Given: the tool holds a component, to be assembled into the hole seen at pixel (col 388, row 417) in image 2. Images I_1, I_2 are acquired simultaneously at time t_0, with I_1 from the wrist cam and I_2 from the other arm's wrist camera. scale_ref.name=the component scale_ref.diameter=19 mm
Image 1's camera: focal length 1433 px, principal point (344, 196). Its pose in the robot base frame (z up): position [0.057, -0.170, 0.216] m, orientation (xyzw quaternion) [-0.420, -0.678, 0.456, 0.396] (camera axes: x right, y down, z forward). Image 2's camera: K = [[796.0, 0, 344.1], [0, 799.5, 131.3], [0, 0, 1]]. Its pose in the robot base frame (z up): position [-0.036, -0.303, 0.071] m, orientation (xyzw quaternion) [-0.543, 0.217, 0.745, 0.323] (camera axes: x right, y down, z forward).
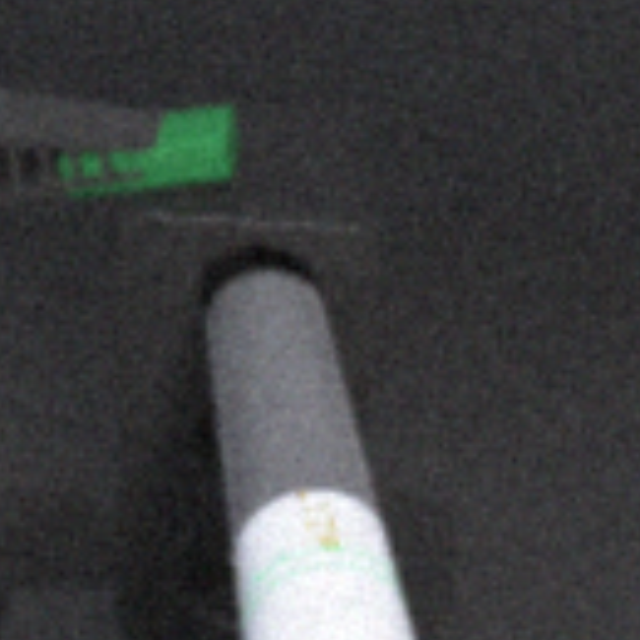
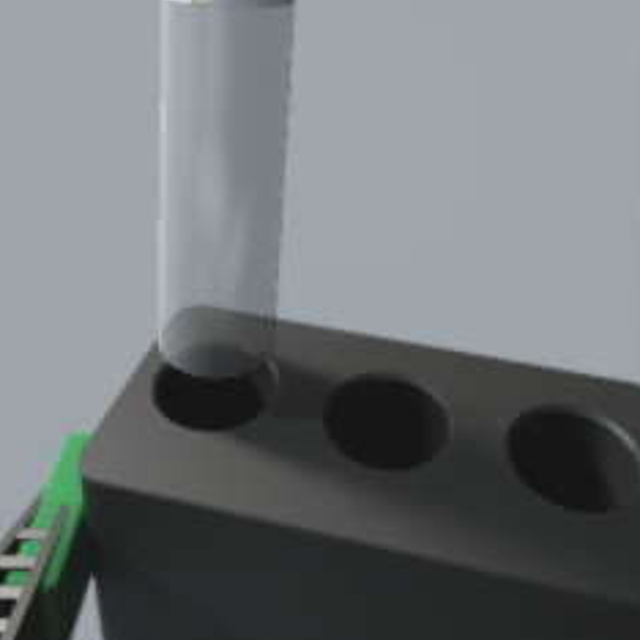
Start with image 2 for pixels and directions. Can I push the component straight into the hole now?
No. Swing the component's back end 2 deg left and 8 deg toward the camera, pivoting on its leading end. Shift the component 28 mm right and 9 mm toward the camera. Then guide it straight in.
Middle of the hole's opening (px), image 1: (250, 450)
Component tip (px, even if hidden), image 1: (265, 320)
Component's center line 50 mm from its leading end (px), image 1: (302, 514)
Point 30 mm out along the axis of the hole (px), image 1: (239, 562)
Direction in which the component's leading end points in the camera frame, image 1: [-0.15, -0.43, 0.89]
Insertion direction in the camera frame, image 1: [0.00, -0.42, 0.91]
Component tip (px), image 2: (217, 347)
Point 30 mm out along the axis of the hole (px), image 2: (401, 262)
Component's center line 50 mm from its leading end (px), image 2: (227, 52)
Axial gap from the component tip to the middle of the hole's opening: 6 mm
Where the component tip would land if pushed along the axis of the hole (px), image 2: (218, 377)
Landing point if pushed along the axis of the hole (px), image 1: (267, 301)
